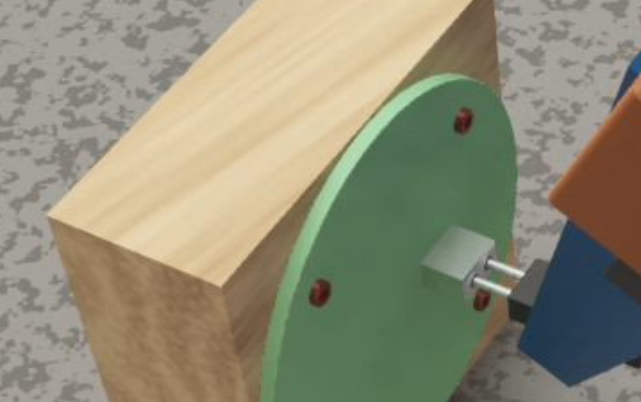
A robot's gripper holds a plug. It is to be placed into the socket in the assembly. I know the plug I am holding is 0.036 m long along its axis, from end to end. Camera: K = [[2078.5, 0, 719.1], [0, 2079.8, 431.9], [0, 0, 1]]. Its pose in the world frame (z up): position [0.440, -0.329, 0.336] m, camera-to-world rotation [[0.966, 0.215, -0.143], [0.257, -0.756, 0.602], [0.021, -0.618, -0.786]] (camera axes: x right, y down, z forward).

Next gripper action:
It's lined up and straight, so slide it straight in.

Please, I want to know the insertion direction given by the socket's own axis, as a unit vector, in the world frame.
[-0.98, 0.20, 0.00]

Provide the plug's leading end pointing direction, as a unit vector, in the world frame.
[-0.98, 0.19, 0.00]

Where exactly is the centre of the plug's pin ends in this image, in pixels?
(482, 272)

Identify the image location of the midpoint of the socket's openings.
(481, 272)

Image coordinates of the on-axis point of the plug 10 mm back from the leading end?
(528, 290)

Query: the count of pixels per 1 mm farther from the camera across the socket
2.1

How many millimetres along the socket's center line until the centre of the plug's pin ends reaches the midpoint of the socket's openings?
0 mm

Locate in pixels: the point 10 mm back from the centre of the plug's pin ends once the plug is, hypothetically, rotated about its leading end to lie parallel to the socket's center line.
(528, 290)

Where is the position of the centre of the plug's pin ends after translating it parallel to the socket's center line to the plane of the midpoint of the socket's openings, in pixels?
(481, 272)

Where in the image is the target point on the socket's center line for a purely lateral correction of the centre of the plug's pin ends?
(482, 272)
